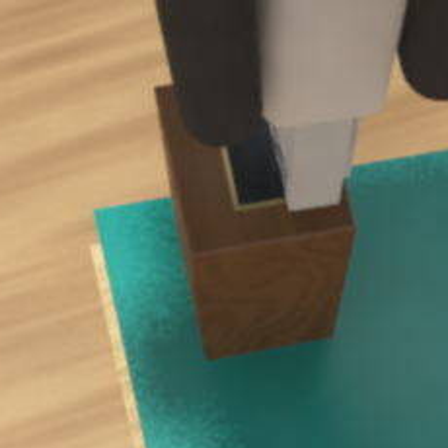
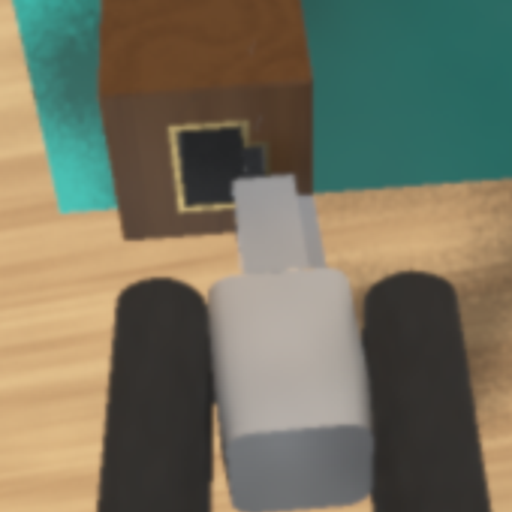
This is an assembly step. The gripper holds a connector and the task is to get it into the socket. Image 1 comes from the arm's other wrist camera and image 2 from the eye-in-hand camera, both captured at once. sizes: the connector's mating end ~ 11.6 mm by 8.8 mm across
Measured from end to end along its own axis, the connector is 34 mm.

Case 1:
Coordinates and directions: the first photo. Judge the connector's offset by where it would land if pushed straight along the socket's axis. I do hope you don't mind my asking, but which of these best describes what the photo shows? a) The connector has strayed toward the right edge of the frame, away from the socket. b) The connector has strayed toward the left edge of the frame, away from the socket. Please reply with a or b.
a
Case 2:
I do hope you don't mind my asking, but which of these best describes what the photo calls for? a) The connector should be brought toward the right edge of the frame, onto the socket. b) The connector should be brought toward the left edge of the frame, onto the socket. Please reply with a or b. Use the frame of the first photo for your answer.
b
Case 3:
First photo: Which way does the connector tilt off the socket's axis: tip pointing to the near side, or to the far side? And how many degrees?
Near side, 4 deg
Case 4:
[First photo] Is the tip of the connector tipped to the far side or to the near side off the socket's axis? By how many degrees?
Near side, 4 deg
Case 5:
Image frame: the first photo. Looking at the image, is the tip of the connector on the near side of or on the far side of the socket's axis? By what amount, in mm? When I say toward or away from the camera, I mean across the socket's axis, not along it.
Near side, 3 mm
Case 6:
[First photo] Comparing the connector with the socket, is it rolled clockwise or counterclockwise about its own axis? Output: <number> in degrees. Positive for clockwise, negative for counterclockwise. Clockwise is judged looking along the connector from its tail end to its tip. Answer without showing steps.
0
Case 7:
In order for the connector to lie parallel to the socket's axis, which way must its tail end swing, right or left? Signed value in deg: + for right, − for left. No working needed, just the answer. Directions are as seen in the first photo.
0
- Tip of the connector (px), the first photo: (304, 166)
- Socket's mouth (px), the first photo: (255, 156)
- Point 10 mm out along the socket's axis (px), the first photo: (255, 99)
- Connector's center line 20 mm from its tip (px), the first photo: (318, 25)
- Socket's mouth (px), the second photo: (212, 167)
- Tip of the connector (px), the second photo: (264, 214)
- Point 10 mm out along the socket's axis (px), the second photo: (216, 234)
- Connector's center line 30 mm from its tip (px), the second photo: (295, 435)
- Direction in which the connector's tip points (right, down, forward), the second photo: [-0.06, -0.65, 0.75]
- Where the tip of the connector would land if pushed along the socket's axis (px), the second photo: (262, 192)
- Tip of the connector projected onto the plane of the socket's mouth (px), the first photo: (302, 183)
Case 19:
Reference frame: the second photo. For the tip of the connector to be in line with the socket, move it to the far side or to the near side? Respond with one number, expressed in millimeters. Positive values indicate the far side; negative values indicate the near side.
-5
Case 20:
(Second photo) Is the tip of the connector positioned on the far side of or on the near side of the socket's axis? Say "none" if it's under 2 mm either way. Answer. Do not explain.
Far side
